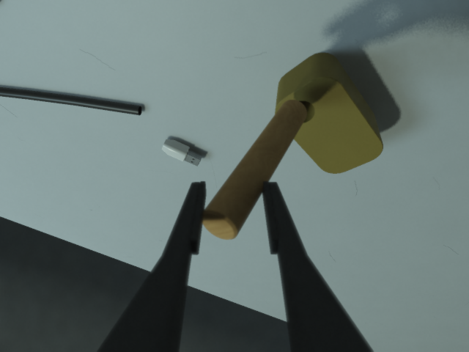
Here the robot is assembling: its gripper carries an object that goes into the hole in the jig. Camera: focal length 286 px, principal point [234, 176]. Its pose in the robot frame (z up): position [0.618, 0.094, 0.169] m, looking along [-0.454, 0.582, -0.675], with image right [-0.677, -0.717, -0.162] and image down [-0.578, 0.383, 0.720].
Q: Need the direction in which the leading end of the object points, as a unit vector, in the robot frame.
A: [-0.24, -0.19, -0.95]

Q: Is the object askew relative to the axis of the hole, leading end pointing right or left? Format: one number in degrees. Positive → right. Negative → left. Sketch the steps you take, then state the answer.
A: Leading end at [294, 111]
50 mm back along its center line: [253, 172]
If it were straight, that would be at [291, 184]
The difference has a component of 37.2 px left
At about 2.58 px/mm, that's 37.2 / 2.58 = 14.4 mm
Its rear end leans asin(14.4 / 50) = 17° that way, so its leading end points right
=> 17

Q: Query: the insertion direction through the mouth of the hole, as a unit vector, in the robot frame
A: [0.00, 0.00, -1.00]

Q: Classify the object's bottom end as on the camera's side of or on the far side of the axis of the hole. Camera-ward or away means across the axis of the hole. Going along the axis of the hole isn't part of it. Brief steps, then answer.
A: Leading end at [294, 111], hole at [301, 112]
Gap along the axis ≈ 13.8 mm
Pushed straight in, it lands at [294, 96]
Its miss has a component of 15.6 px towards the camera
Scale that way ≈ 1.59 px/mm
Offset = 15.6 / 1.59 = 9.8 mm
=> Camera's side

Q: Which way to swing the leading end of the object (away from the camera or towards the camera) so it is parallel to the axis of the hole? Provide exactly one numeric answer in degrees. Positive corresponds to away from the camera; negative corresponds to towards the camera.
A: -5

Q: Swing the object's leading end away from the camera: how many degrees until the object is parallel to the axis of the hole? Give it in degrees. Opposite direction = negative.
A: -5

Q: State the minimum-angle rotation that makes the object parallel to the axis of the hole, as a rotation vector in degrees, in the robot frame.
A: [11, -14, 0]

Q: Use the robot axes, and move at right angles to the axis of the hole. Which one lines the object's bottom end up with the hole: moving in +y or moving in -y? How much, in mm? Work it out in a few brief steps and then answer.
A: Move right ≈ 3.7 mm, along [-0.58, -0.82, 0.00]
Move away from the camera ≈ 9.8 mm, along [-0.82, 0.58, 0.00]
y: 3.7 × -0.82 + 9.8 × 0.58 = 2.7 mm
=> 2.7 mm +y

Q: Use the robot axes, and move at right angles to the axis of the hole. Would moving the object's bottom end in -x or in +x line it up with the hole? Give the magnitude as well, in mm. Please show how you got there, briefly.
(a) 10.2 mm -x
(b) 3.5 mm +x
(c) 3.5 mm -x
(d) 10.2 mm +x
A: Move right ≈ 3.7 mm, along [-0.58, -0.82, 0.00]
Move away from the camera ≈ 9.8 mm, along [-0.82, 0.58, 0.00]
x: 3.7 × -0.58 + 9.8 × -0.82 = -10.2 mm
=> a

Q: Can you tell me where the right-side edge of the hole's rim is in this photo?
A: [314, 112]

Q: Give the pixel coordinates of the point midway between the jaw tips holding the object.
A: [234, 187]

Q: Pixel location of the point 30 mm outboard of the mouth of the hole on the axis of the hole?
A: [300, 147]

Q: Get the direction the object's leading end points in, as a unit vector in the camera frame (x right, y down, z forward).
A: [0.45, -0.62, 0.64]

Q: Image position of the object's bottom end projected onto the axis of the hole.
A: [301, 127]
